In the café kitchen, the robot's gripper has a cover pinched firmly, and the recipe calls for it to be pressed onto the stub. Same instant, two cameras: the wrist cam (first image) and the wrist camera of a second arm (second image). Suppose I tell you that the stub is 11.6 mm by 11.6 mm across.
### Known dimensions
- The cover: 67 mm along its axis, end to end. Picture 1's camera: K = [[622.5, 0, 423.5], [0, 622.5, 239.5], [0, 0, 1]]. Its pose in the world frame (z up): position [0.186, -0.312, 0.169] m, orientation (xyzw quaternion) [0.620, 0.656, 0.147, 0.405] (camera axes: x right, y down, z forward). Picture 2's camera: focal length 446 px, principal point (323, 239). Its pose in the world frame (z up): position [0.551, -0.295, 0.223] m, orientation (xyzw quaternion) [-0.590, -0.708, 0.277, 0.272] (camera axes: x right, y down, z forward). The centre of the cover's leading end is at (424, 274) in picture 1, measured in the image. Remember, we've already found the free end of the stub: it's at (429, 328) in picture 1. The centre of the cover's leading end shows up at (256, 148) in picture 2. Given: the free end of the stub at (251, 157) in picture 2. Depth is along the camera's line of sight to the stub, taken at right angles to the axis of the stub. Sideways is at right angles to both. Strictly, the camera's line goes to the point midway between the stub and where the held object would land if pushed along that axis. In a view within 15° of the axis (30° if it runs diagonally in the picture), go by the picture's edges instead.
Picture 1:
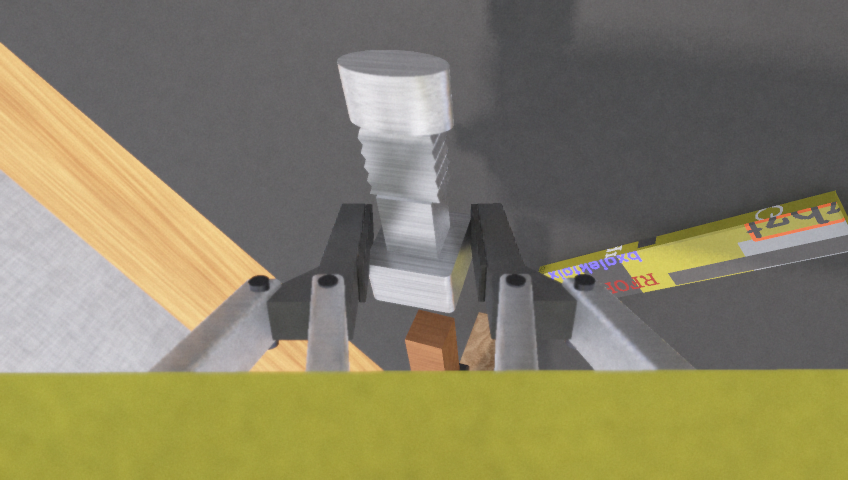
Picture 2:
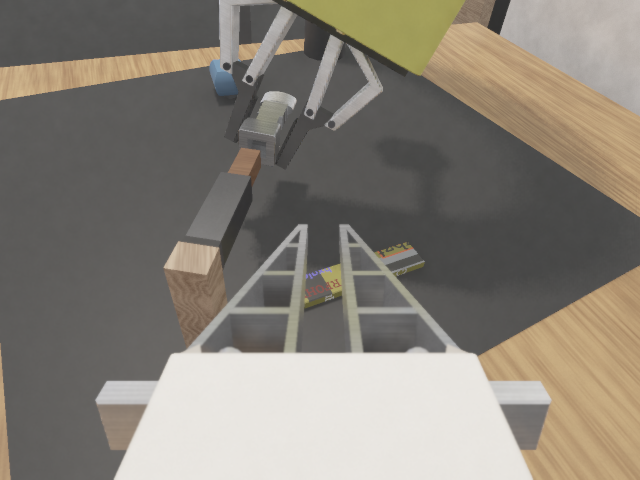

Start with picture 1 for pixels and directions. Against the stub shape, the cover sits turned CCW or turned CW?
CCW
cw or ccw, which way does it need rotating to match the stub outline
cw
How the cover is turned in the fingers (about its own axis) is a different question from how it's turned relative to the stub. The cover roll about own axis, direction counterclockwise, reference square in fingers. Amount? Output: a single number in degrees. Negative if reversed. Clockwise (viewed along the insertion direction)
-17
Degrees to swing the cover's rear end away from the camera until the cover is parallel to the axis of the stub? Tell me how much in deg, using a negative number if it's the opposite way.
1
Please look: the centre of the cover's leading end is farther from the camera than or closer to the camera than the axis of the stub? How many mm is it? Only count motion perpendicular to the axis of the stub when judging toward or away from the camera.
5.7 mm farther
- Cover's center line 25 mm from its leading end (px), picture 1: (414, 211)
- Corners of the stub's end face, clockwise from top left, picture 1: (418, 309), (454, 317), (441, 348), (404, 339)
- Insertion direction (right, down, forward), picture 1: [0.10, 0.69, 0.71]
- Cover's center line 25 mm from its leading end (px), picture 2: (266, 128)
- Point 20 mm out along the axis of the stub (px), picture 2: (259, 139)
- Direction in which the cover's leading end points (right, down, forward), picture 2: [-0.16, 0.69, -0.70]
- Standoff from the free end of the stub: 17.8 mm
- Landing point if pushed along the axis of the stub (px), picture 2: (248, 164)
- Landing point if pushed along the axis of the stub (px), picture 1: (430, 313)
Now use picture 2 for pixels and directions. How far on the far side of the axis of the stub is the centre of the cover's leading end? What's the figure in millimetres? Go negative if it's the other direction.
5.7
